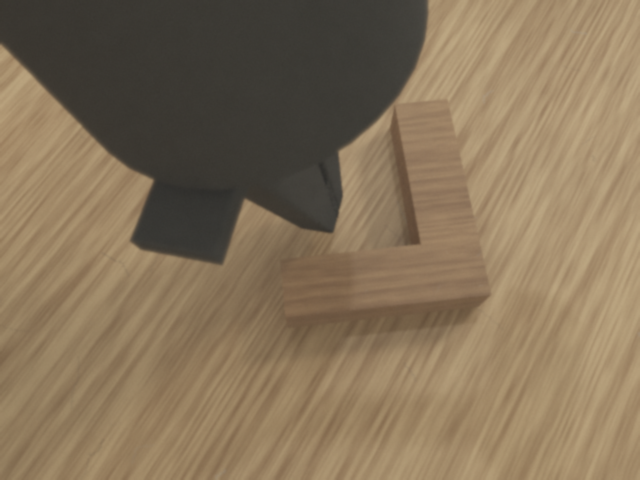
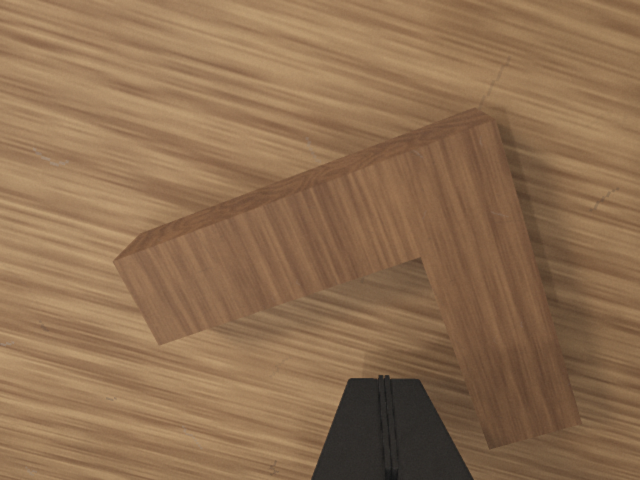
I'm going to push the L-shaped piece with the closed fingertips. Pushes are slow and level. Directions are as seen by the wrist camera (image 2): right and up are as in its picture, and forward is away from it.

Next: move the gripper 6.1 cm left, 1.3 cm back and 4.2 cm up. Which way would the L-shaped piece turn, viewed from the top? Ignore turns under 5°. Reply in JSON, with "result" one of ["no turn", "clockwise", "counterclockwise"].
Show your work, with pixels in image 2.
The push goes from (382, 394) to (107, 216).
In image 2, it goes mostly left.
The center of mass is at (386, 266).
The push's line passes below the center of mass.
Pushing left, below the center of mass, turns it clockwise.
Answer: {"result": "clockwise"}

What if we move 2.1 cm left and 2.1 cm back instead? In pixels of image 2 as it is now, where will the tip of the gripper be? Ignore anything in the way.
(293, 422)

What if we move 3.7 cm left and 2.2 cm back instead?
(210, 424)

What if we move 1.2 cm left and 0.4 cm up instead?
(333, 377)
